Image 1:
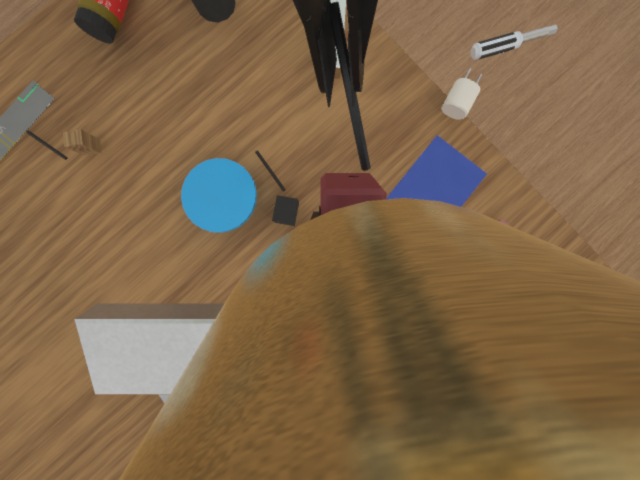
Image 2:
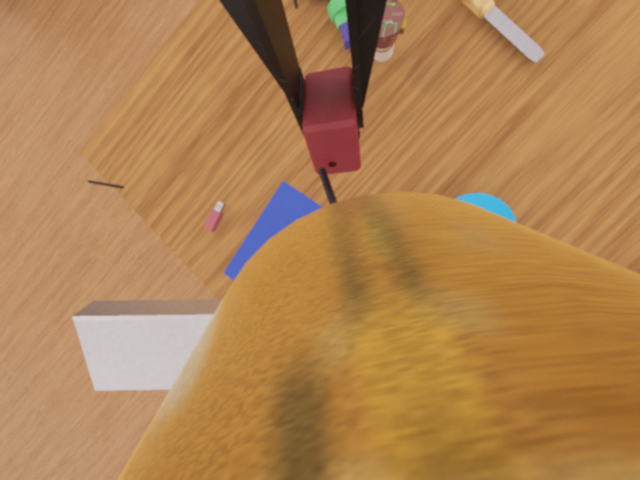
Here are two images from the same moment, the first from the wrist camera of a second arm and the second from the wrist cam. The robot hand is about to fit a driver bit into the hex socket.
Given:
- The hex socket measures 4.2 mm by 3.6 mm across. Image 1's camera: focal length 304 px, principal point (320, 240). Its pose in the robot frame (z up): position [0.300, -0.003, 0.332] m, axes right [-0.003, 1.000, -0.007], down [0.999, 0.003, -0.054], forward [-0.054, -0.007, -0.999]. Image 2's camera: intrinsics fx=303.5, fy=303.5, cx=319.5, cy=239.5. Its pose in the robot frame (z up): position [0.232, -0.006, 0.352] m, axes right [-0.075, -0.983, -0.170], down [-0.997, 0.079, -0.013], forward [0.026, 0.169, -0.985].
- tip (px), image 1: (366, 169)
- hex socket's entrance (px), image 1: (353, 176)
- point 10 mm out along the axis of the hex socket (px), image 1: (354, 149)
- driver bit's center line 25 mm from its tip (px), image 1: (352, 99)
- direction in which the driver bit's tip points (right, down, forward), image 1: [0.26, 0.86, 0.44]
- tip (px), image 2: (321, 170)
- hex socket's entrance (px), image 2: (332, 164)
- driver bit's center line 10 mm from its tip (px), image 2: (327, 185)
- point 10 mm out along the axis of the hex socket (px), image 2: (332, 182)
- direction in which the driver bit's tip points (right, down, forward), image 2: [-0.24, -0.80, 0.55]
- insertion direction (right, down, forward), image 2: [0.01, -0.89, 0.46]
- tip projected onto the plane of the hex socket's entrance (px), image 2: (321, 165)
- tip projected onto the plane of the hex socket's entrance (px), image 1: (365, 176)

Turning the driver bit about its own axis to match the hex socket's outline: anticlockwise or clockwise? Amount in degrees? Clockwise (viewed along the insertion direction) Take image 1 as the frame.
Unclear from this view: somewhere between 42 degrees clockwise and 1 degree anticlockwise. I'd look again from closer, or from another side.

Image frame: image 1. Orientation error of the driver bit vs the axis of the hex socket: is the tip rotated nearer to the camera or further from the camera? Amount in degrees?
further, 6 degrees

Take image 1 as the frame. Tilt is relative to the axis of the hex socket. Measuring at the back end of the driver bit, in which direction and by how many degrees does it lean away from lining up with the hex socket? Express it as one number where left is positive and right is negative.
+14°

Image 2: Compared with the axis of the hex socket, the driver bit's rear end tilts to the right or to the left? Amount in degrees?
right, 14 degrees

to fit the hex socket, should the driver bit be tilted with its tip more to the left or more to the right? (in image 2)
right

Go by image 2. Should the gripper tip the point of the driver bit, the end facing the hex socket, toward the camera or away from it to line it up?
Toward the camera

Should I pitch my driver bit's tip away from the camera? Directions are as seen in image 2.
No.
